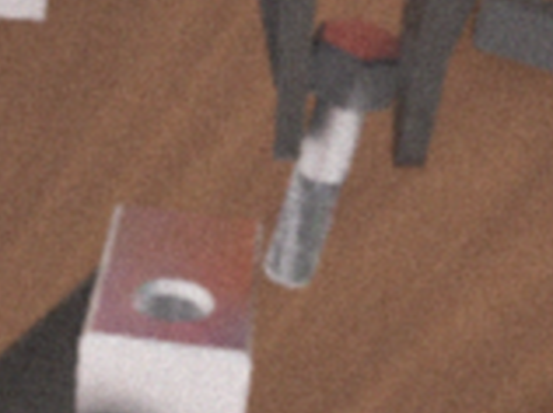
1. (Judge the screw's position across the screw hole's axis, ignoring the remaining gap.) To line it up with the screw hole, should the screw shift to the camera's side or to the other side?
the camera's side
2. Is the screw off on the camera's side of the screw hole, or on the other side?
the other side
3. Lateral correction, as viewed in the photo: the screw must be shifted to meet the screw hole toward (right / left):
Left
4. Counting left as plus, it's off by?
-12.9 mm
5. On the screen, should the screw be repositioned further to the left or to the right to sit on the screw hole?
It should be repositioned further to the left.
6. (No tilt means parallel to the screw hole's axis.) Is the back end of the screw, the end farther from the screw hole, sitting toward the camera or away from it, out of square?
Toward the camera
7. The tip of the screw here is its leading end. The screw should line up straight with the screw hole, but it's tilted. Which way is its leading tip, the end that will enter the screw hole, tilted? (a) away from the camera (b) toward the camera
a
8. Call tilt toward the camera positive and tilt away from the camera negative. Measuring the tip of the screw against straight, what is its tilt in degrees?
-5.0°
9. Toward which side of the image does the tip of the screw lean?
Left
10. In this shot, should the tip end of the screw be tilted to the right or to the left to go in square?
It should be tilted to the right.
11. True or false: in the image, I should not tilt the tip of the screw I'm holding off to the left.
True
